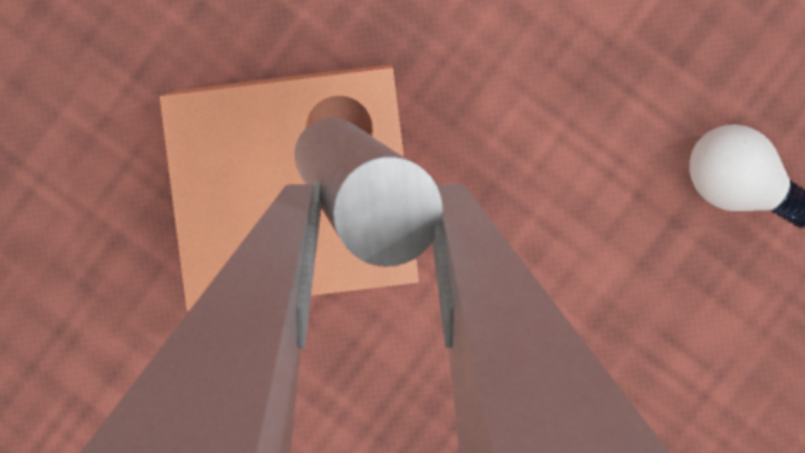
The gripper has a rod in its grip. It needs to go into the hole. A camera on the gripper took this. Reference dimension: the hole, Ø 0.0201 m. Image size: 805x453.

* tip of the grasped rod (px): [331, 154]
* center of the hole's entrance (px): [339, 129]
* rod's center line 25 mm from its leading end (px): [345, 168]
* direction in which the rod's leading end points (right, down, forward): [-0.16, -0.02, 0.99]
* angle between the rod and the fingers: 18 degrees
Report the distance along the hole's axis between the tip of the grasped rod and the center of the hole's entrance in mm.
Unclear from nearly end-on: roughly 39 to 70 mm. A side view would settle it.
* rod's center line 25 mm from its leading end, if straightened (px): [326, 169]
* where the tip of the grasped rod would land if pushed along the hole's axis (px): [339, 132]
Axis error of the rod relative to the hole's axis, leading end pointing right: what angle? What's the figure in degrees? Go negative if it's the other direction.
-9
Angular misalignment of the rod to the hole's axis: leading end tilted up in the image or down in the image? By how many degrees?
0 degrees
